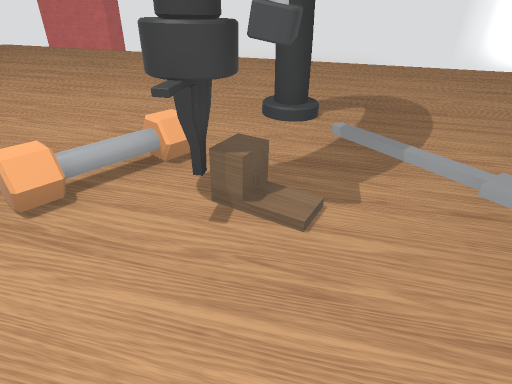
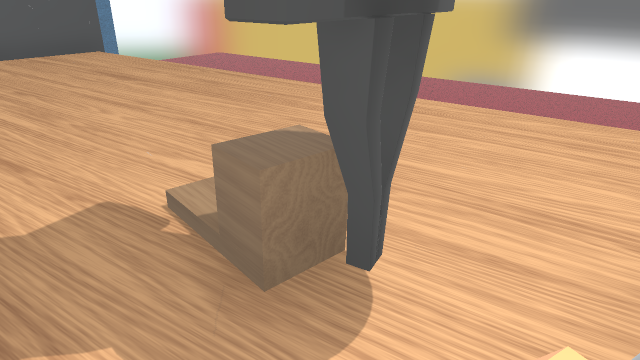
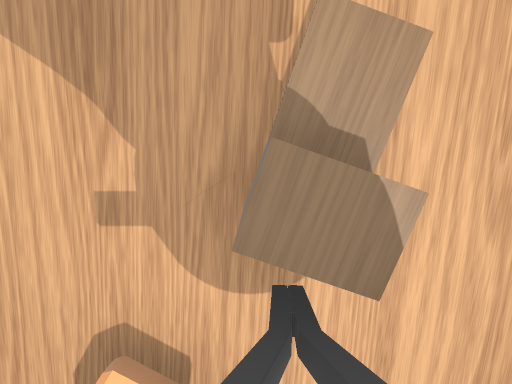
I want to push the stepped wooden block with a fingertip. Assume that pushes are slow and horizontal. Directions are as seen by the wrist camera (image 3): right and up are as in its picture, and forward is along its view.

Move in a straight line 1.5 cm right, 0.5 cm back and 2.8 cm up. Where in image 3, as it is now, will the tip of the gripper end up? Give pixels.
(328, 226)

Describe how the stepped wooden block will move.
It slides, and turns counterclockwise by about 20° (seen from above).

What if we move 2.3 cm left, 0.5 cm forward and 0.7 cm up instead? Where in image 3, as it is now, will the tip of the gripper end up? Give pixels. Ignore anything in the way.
(230, 276)

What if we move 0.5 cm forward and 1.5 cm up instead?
(286, 254)

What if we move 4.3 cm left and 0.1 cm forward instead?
(180, 294)
